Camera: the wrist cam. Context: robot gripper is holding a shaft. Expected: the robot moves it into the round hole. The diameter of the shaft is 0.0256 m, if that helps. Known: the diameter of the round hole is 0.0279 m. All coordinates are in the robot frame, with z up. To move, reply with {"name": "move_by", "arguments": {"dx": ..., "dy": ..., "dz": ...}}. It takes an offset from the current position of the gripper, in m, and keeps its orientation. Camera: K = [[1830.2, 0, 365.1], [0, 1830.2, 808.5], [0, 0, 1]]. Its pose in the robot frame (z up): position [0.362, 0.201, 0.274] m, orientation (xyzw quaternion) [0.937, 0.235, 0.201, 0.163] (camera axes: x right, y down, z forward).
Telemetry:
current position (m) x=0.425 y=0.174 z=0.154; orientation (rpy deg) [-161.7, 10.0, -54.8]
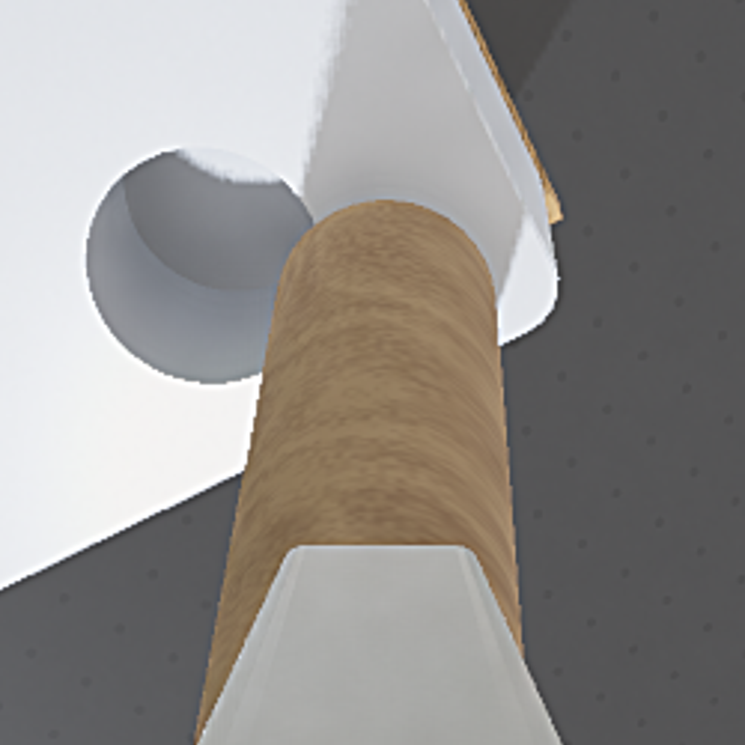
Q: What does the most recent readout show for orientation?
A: [-161.7, 10.0, -54.8]

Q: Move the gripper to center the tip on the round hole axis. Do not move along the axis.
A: {"name": "move_by", "arguments": {"dx": -0.019, "dy": -0.007, "dz": -0.006}}
